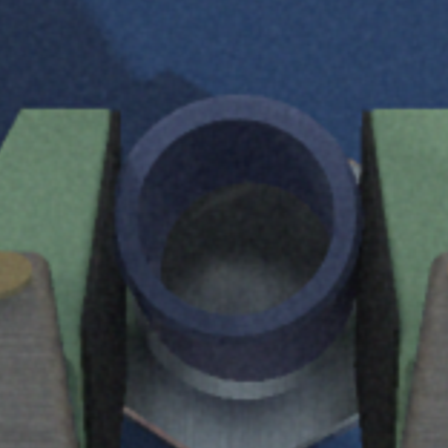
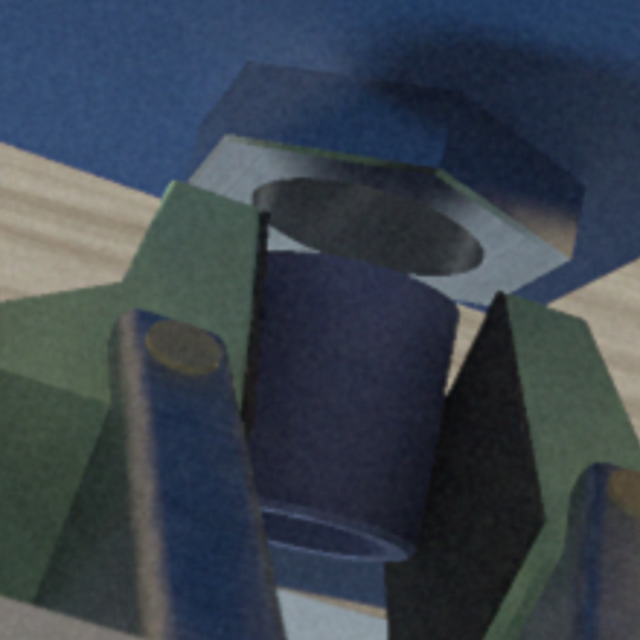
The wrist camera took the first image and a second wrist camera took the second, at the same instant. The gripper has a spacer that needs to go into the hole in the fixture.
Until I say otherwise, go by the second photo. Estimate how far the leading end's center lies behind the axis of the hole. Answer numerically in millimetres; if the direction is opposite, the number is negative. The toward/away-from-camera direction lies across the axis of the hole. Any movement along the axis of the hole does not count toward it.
0.1
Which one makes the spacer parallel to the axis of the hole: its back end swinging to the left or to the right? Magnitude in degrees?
2.8 deg left
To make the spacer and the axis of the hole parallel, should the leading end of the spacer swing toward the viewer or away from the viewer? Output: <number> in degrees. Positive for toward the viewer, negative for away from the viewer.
-0.6
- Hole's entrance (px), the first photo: (244, 283)
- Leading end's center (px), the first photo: (247, 268)
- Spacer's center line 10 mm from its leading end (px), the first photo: (241, 241)
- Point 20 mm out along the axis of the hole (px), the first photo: (244, 230)
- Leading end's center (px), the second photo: (345, 292)
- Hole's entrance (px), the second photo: (366, 229)
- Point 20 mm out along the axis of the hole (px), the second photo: (300, 475)
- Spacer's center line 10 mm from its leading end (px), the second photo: (318, 417)
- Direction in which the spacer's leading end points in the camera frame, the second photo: [0.21, -0.90, 0.38]
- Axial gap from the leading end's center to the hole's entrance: 5.4 mm
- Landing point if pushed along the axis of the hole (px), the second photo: (362, 228)
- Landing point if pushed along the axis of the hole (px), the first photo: (247, 281)
